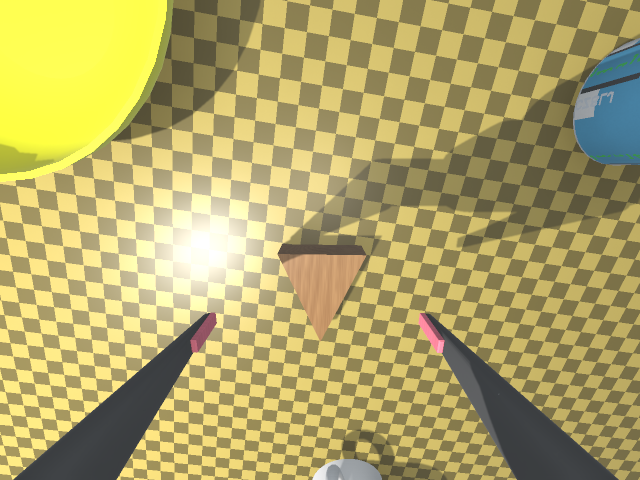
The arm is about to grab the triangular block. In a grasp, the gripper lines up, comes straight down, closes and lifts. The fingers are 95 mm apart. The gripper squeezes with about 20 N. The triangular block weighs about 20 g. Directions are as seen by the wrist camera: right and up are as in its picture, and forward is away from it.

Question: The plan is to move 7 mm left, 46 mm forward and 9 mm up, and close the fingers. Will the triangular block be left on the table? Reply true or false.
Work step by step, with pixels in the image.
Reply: Open fingertips: (234, 282) and (380, 283)
Their height above the table: 13 mm
Way in: clear.
The fingers overlap it by 7 mm from their tips.
Width at the pads: 35 mm
Once gripped, the pads press on it about 25° from head-on.
Weight: about 20 g
Center of mass: (321, 278), 2 mm horizontally from the middle of where it's gripped
The pads can hold that.
Answer: false
